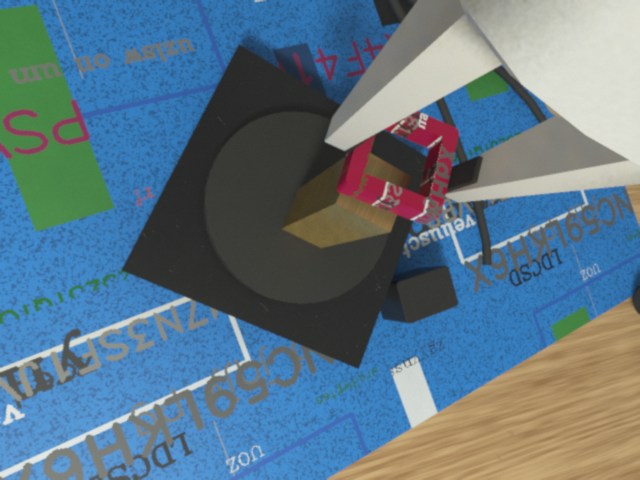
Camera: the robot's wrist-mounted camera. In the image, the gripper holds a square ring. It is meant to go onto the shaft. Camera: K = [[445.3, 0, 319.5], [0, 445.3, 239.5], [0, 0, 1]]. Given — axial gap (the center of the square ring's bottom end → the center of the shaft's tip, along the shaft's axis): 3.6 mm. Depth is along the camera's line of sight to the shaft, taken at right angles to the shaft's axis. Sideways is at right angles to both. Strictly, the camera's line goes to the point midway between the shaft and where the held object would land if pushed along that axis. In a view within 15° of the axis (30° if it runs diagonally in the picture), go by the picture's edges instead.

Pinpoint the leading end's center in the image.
[392, 165]
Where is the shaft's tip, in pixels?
[374, 189]
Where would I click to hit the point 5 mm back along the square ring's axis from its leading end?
[400, 158]
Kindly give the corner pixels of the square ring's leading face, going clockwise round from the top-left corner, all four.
[360, 105], [445, 140], [425, 226], [335, 191]
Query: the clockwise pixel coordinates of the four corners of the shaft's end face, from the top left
[359, 146], [411, 176], [390, 232], [335, 203]
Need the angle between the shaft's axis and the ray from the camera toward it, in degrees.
29
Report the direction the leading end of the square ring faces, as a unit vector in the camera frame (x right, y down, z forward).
[-0.27, 0.20, 0.94]
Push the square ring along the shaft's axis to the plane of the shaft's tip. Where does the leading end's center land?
[387, 168]
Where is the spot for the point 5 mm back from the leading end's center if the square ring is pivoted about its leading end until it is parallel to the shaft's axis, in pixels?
[401, 160]
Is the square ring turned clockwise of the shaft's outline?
No.
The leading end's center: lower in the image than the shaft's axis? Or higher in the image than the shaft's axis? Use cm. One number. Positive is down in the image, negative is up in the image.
-0.43
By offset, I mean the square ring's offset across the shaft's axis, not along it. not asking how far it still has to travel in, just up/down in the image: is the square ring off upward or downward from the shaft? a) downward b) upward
b
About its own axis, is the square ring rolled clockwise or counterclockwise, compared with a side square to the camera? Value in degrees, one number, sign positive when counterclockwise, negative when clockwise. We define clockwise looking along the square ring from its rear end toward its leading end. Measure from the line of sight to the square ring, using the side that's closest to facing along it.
32
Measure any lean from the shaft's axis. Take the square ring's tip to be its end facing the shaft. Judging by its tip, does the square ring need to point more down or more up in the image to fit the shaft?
up
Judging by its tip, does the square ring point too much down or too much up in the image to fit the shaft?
down
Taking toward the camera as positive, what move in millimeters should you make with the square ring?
7.0 mm
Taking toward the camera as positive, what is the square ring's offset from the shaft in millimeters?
-7.0 mm
